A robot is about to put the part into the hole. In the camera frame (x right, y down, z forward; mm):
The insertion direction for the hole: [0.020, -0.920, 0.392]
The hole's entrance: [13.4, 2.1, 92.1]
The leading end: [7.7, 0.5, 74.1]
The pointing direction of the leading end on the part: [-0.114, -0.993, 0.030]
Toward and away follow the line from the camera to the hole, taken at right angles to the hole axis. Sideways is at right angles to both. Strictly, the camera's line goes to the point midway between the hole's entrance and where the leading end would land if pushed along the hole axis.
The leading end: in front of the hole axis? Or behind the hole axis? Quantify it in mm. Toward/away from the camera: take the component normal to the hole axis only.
In front, 17.7 mm

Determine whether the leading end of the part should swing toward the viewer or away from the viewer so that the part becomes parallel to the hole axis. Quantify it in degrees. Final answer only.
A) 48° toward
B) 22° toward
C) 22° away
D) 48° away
C

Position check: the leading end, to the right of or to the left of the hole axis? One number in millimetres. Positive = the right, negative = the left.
-3.3

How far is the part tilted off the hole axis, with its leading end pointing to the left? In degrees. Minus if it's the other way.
5
